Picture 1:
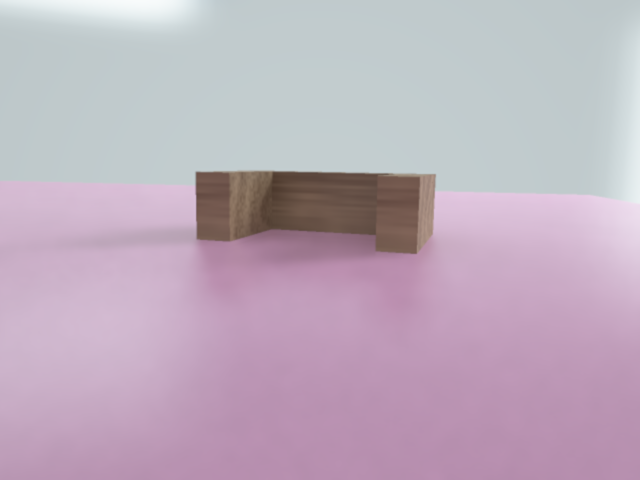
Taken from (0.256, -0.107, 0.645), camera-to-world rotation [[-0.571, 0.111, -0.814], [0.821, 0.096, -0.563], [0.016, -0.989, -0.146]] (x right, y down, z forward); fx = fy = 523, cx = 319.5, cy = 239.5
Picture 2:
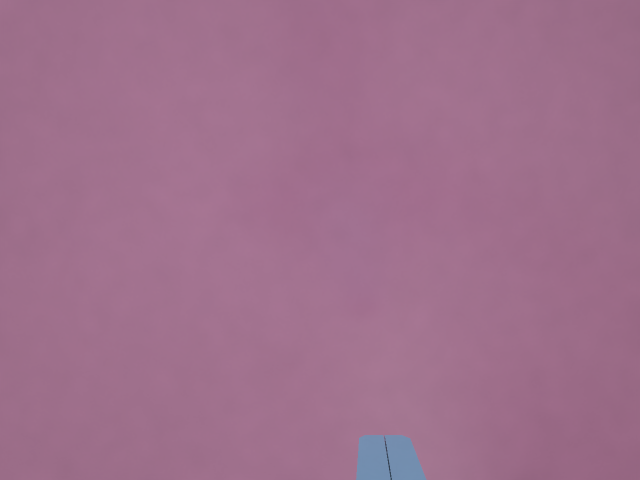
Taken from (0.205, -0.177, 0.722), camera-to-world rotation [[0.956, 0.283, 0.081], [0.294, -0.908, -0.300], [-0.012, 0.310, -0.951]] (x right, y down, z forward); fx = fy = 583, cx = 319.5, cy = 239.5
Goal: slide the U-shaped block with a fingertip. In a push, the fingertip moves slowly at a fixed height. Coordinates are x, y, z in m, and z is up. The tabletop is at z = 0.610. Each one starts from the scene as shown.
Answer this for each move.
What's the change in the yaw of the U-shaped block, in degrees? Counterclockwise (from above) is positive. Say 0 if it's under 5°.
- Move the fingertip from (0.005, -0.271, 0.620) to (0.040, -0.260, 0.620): 10
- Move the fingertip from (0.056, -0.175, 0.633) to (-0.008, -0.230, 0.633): 15
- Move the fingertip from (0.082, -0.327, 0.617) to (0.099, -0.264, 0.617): 18
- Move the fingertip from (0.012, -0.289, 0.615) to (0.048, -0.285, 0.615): 18
